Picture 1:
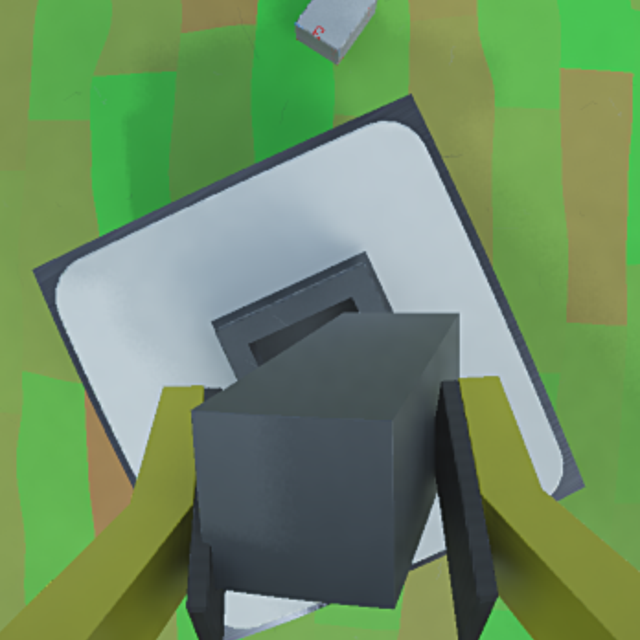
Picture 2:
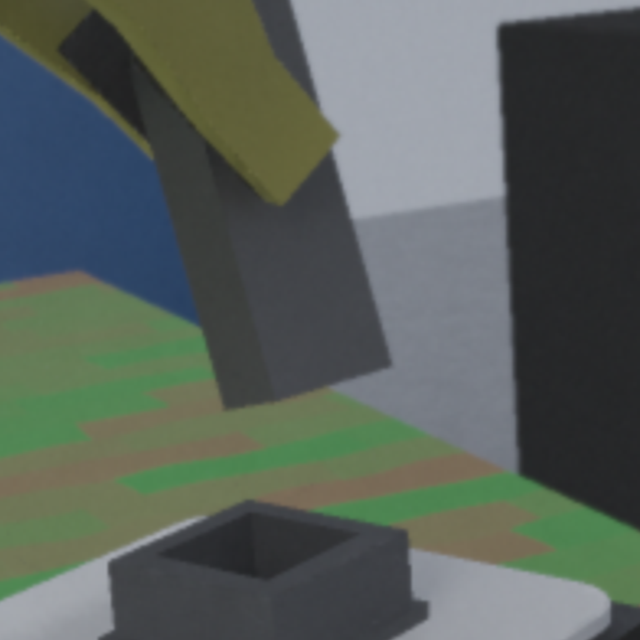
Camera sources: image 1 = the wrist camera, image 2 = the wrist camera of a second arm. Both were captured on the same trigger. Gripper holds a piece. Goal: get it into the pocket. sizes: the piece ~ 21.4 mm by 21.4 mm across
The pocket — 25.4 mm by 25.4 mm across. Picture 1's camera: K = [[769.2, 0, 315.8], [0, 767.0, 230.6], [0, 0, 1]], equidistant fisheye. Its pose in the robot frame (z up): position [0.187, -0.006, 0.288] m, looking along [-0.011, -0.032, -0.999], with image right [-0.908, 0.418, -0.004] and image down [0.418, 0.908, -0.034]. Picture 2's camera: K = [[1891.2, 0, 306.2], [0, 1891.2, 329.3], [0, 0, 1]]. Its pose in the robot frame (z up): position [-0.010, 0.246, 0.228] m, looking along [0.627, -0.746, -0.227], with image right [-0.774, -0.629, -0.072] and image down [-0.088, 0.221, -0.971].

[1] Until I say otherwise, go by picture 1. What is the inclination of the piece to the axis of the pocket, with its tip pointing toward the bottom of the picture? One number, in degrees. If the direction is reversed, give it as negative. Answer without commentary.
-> -5
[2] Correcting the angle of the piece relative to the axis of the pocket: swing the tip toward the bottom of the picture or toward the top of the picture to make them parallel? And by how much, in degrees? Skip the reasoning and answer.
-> 5 deg down
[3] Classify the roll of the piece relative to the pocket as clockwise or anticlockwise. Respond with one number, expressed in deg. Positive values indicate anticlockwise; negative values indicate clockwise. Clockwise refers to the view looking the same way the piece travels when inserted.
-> -23
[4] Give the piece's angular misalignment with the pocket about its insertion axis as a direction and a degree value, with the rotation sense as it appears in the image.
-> clockwise 23 deg
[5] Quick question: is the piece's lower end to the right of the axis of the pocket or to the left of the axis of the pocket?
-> right
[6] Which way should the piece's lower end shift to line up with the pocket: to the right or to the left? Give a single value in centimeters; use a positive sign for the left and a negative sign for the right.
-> +1.41
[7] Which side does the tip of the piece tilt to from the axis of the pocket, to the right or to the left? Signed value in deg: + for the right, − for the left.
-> +16
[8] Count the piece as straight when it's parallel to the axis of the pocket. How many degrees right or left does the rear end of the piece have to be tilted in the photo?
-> 16° right.
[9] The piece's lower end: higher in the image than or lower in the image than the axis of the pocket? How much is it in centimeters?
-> 0.48 cm higher
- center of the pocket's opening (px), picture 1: [323, 372]
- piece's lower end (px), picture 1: [402, 369]
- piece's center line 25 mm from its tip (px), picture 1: [373, 407]
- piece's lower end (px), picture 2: [307, 389]
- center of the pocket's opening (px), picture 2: [258, 544]
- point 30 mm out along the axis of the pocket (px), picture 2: [244, 375]
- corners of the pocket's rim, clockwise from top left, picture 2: [154, 555], [250, 511], [362, 533], [267, 580]
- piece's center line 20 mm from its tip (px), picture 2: [274, 270]
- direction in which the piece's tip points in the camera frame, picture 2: [0.27, 0.96, 0.01]
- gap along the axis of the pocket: 2.97 cm
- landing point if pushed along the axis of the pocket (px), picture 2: [320, 561]
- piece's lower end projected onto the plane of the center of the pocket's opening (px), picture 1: [387, 350]
